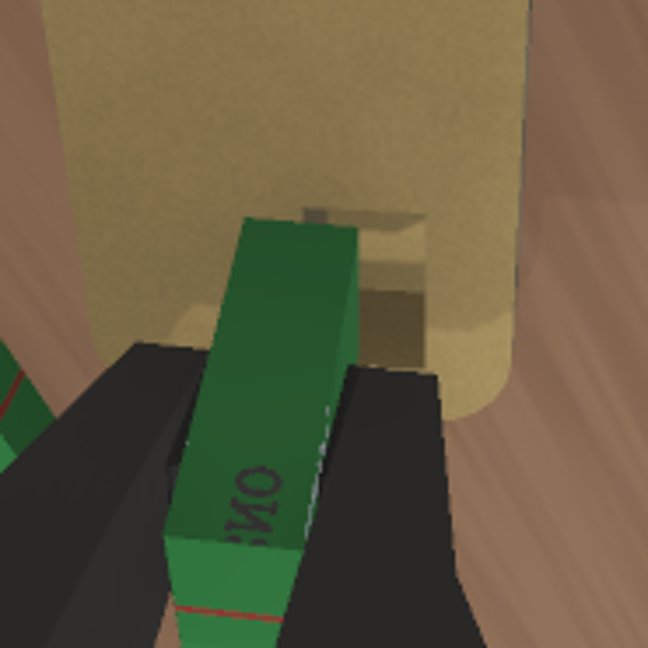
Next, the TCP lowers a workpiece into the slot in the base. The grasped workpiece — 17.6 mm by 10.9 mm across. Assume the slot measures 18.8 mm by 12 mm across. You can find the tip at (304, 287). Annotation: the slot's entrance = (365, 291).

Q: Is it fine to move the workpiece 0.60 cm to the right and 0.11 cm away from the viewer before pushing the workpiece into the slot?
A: Not yet. Swing the workpiece's tail end 3° to the left and 11° toward the viewer, pivoting on its tip. Turn it 3° anticlockwise, as seen from its tail end. Then make that move, and guide it straight in.
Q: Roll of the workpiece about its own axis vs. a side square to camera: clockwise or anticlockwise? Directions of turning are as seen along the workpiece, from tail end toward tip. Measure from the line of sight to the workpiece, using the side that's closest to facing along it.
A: Anticlockwise
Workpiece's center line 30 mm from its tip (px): (251, 541)
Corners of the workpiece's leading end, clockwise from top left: (244, 216), (359, 226), (359, 353), (253, 343)
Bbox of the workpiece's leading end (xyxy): [244, 216, 359, 353]
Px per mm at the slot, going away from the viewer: 8.2
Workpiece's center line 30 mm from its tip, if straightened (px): (243, 492)
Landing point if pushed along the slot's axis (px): (310, 266)
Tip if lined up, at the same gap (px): (360, 312)
